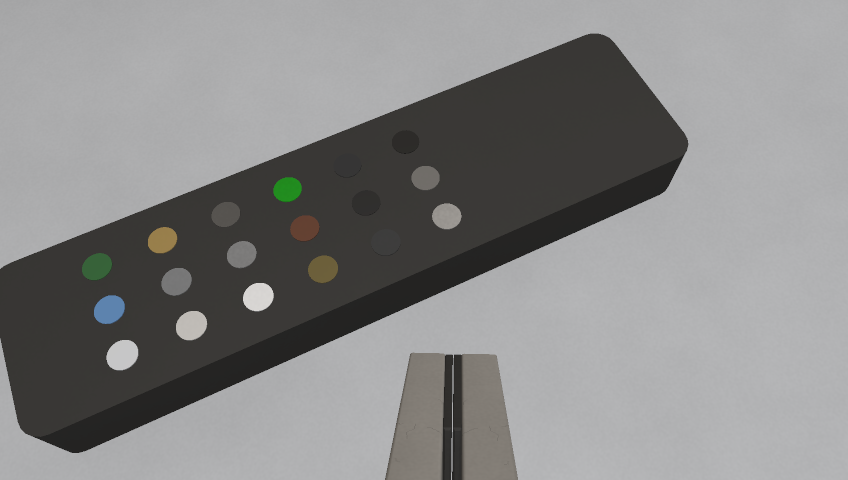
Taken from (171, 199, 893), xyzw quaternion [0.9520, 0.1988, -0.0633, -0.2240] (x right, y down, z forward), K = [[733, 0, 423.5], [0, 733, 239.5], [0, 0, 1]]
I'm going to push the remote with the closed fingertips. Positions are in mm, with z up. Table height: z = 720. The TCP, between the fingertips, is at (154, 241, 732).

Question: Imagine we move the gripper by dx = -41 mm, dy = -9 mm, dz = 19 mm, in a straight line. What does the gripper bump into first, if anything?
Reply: Nothing
